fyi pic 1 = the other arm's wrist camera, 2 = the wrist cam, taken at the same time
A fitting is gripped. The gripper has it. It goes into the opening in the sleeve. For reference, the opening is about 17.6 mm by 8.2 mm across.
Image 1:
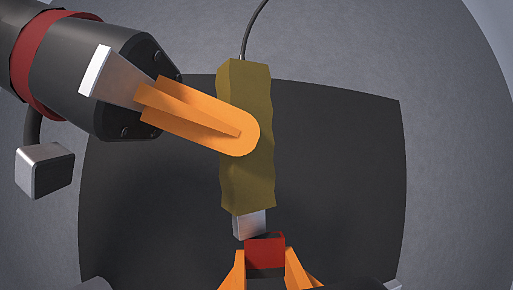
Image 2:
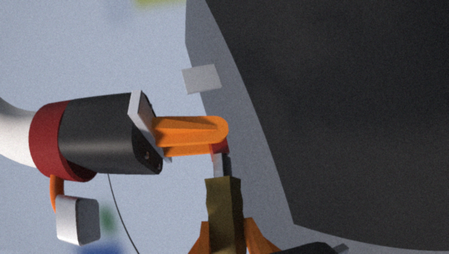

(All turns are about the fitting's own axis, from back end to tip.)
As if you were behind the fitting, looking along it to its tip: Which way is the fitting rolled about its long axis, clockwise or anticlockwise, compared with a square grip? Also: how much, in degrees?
anticlockwise, 26°

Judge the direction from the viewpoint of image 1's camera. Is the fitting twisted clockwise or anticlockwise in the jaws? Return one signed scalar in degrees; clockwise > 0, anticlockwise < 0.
-26
